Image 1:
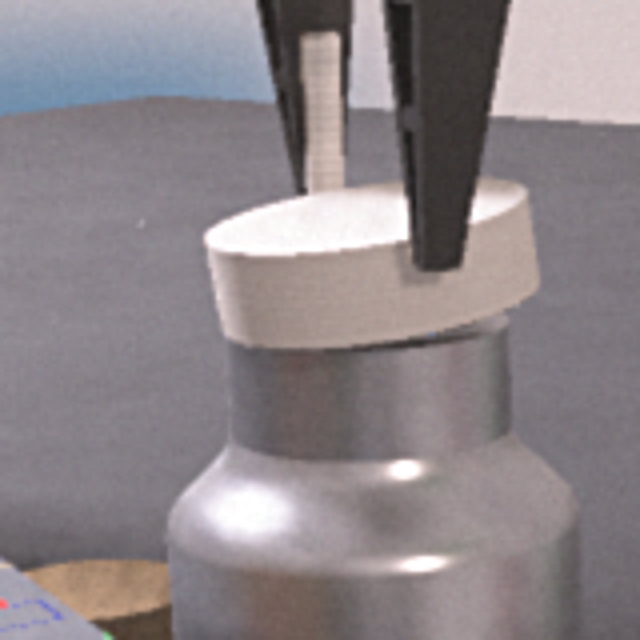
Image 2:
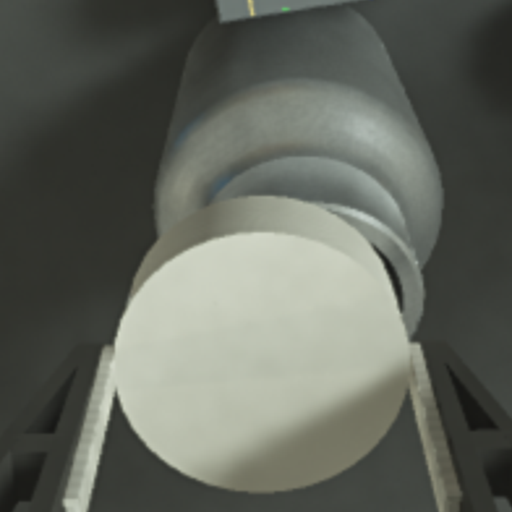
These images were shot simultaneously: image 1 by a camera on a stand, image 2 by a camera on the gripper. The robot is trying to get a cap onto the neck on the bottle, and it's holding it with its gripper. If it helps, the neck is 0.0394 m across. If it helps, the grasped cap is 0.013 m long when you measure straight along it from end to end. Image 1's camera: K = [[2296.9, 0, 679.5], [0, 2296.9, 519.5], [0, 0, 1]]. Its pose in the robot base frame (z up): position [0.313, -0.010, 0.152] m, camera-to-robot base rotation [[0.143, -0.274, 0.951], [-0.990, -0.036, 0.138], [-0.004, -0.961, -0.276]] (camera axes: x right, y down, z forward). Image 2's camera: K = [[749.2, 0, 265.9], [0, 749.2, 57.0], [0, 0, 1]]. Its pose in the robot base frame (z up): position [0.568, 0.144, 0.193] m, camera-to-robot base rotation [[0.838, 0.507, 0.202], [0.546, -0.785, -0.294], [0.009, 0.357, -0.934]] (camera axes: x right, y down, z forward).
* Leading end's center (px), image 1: (382,305)
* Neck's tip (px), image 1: (367,316)
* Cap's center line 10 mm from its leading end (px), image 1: (370,233)
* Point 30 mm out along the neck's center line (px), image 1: (358,99)
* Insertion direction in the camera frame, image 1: [0.00, 0.96, 0.28]
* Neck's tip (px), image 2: (306,306)
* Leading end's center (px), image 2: (261,318)
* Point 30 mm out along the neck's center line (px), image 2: (320,462)
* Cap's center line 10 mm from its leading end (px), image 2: (262,356)
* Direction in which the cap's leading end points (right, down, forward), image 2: [-0.01, -0.23, 0.97]
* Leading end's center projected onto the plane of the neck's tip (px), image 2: (261,306)
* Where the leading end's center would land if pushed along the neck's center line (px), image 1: (383,326)

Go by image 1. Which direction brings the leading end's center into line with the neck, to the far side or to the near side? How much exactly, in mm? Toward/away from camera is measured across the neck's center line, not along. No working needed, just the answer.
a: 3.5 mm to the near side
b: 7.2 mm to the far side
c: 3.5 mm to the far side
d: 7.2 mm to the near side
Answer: b

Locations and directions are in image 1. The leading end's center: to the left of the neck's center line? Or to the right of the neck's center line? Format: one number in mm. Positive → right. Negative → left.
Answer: 2.1

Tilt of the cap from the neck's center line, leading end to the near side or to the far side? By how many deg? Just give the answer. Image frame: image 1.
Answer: Far side, 2 degrees

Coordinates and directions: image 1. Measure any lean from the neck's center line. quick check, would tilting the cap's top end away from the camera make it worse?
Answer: no

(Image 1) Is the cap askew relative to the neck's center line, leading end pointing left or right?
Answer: Right
